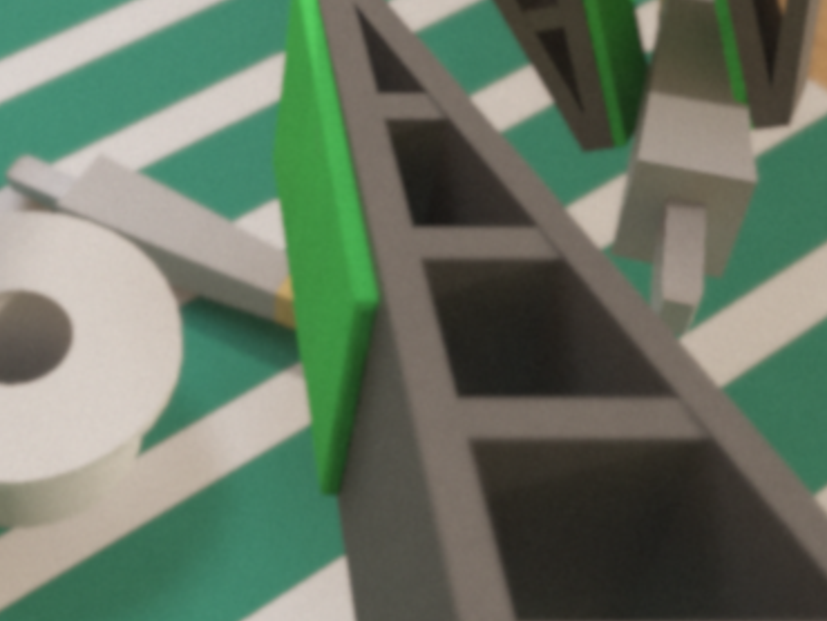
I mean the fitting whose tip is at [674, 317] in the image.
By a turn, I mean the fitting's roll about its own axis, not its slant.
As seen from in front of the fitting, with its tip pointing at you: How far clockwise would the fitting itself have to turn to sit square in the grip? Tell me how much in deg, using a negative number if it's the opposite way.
-26

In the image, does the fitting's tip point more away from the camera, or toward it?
Toward

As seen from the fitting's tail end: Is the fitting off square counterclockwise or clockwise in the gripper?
Counterclockwise

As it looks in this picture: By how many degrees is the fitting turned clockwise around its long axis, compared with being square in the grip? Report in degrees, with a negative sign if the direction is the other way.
+26

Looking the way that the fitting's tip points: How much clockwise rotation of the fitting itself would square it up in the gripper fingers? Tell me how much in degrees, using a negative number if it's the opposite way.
+26
